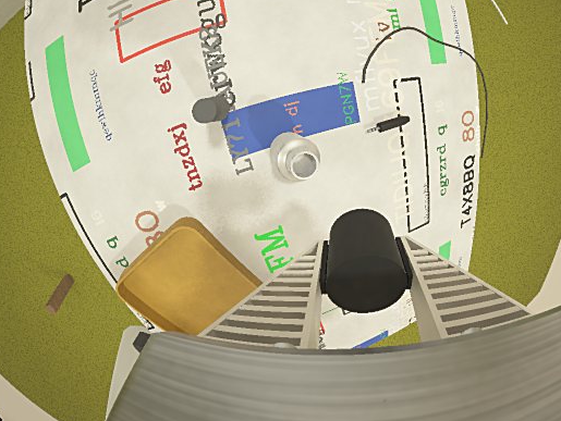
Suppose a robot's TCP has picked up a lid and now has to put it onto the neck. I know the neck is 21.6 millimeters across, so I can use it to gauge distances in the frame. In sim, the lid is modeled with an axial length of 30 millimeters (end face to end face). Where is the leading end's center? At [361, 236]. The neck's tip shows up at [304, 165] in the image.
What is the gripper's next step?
Tilt the lid's back end 23° right and 2° up in the image, pivoting on its leading end. Shift the lid 8 mm up in the image. Then slide it straight on.
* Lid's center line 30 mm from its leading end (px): [366, 287]
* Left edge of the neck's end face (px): [290, 167]
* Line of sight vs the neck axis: 21°
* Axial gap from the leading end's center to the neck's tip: 88 mm
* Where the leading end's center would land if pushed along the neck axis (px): [304, 177]
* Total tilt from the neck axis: 23°
